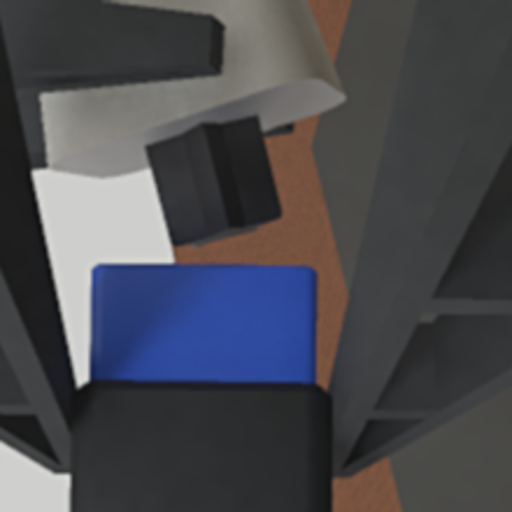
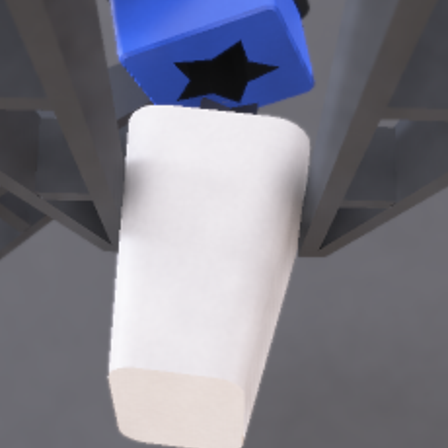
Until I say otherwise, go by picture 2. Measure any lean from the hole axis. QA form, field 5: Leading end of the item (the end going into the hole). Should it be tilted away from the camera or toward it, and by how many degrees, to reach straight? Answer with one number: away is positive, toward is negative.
-13°

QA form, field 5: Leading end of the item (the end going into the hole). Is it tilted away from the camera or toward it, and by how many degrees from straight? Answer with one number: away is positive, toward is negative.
13°

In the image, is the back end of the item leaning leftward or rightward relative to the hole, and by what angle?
Leftward, 16°

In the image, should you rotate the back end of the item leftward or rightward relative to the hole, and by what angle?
Rightward, 16°

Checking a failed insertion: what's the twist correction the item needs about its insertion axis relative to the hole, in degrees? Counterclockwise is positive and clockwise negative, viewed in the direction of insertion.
19°

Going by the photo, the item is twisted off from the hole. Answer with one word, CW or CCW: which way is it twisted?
CW

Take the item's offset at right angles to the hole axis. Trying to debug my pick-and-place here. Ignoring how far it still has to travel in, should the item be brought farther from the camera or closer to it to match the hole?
Closer

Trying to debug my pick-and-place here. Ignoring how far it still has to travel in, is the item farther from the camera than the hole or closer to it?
Farther

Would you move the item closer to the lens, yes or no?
Yes
